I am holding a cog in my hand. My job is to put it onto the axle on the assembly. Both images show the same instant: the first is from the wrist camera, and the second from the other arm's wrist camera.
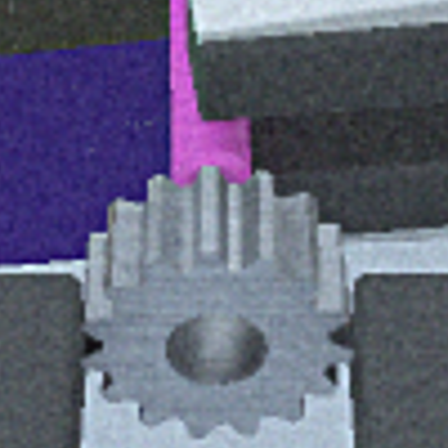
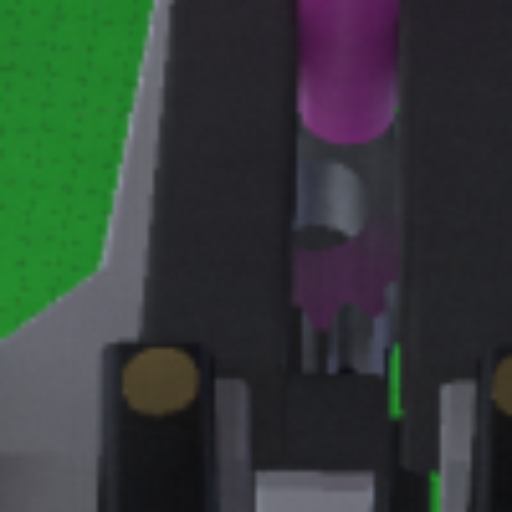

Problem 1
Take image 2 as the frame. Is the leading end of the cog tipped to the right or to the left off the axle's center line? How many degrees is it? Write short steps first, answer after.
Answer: Leading end at [316, 204]
10 mm back along its center line: [316, 266]
If it were straight, that would be at [316, 269]
The difference has a component of 0.4 px to the left
At about 11.6 px/mm, that's 0.4 / 11.6 = 0.0 mm
Its rear end leans asin(0.0 / 10) = 0° that way
So: 0 deg
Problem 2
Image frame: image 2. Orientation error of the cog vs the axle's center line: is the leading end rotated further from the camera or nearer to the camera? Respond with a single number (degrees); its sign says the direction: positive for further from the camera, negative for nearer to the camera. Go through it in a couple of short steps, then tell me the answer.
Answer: Leading end at [316, 204]
10 mm back along its center line: [316, 266]
If it were straight, that would be at [316, 269]
The difference has a component of 3.2 px further from the camera
At about 10.02 px/mm, that's 3.2 / 10.02 = 0.3 mm
Its rear end leans asin(0.3 / 10) = 2° that way, so its leading end points nearer to the camera
So: -2
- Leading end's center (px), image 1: [216, 263]
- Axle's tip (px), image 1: [212, 187]
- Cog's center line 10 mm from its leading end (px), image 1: [216, 345]
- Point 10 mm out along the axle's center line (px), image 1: [216, 261]
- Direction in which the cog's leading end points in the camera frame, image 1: [0.02, -0.67, 0.75]
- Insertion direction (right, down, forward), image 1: [-0.02, -0.67, 0.74]
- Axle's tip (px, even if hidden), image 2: [347, 112]
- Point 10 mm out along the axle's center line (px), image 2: [347, 185]
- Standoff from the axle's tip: 12.9 mm
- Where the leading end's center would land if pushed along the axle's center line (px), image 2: [315, 111]
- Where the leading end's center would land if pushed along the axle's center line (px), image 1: [212, 167]
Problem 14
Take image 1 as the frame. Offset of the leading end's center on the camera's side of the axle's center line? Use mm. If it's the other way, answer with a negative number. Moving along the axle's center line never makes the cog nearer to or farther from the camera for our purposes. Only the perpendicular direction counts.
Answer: 2.5
